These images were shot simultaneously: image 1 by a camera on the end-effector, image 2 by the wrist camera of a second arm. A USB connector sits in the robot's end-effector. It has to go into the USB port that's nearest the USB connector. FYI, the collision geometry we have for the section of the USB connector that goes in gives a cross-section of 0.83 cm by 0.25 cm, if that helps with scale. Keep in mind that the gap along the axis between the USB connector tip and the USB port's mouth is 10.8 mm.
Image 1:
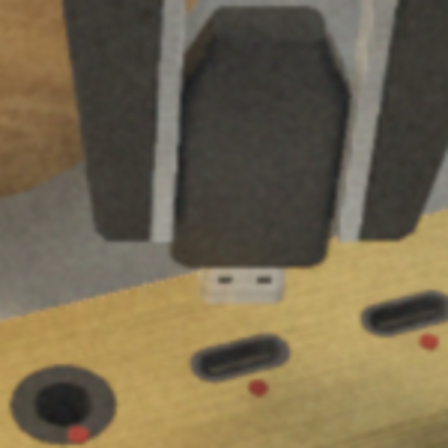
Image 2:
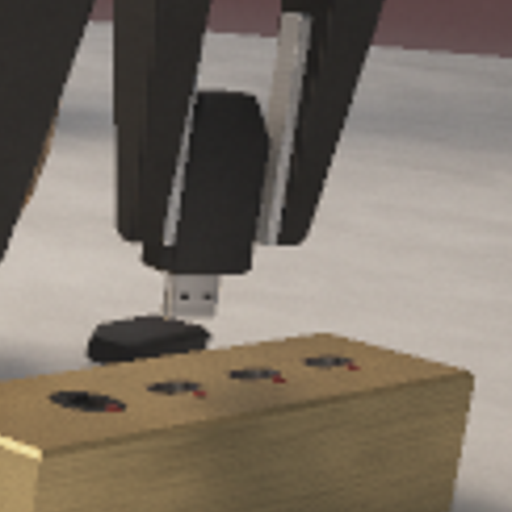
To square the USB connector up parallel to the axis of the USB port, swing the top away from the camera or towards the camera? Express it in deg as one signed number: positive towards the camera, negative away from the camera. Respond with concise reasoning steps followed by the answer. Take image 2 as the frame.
If it were straight, the USB connector would be seen about 78° from end-on
It's seen about 78° from end-on
Its top leans 78 - 78 = 0°
Answer: 0

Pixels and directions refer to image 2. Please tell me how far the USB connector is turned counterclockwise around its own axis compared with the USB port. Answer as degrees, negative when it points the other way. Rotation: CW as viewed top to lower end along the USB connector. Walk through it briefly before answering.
Across its lower end, its midline runs from (162, 317) to (212, 317)
Matched to the USB port, that would run from (169, 320) to (205, 315)
So it's rolled about 19° clockwise
Answer: -19

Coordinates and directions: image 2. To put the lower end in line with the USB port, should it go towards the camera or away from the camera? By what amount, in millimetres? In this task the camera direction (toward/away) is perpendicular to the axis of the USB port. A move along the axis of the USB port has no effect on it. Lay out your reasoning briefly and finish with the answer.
Image 2: lower end at (187, 317), USB port at (174, 387)
Image 1: lower end at (241, 295), USB port at (240, 357)
Let g be the gap along the axis, d the offset away from image 2's camera, and s the offset to the right in image 2
s ≈ 0.4 mm
In image 2 it looks 10.0 mm out along the axis: 0.97 g + 0.24 d = 10.0
In image 1 it looks 5.9 mm out along the axis: 0.68 g + 0.65 d - 0.33 s = 5.9
Solving: g = 10.8 mm, d = -2.0 mm
Answer: 2.0 mm away

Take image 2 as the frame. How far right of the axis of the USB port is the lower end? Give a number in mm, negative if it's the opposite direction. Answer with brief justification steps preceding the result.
Lower end at (187, 317), USB port at (174, 387)
Gap along the axis ≈ 10.8 mm
Pushed straight in, it lands at (176, 391)
Its miss has a component of 3.2 px right
Scale that way ≈ 7.31 px/mm
Offset = 3.2 / 7.31 = 0.4 mm
Answer: +0.4

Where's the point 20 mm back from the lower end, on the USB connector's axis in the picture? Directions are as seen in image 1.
(257, 133)

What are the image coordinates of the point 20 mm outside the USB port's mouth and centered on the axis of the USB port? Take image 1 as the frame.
(255, 210)

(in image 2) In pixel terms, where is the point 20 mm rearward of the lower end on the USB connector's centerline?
(208, 176)

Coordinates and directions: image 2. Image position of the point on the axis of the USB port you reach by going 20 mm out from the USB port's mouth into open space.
(194, 250)

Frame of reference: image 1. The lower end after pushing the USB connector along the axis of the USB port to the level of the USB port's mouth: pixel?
(233, 372)

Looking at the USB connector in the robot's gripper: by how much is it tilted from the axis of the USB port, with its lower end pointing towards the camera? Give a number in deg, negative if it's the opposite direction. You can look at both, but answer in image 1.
0

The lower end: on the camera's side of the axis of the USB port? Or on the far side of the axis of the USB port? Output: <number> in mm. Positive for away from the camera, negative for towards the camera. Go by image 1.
-2.0
